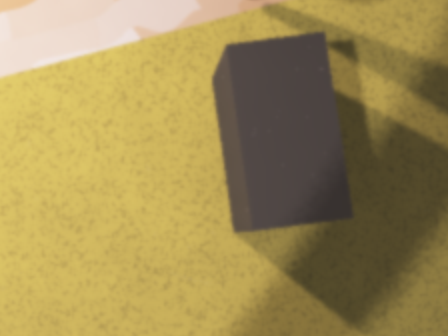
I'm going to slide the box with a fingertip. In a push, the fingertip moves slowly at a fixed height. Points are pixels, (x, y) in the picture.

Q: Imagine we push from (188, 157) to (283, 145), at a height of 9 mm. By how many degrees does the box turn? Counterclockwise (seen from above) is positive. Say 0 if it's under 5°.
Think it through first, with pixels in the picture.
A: In the picture, it goes mostly right.
The center of mass is at (275, 140). Projected to the push's height, it's at (266, 147).
The push's line passes through the center of mass.
Pushing right, through the center of mass, slides it with almost no turn.
Answer: 0
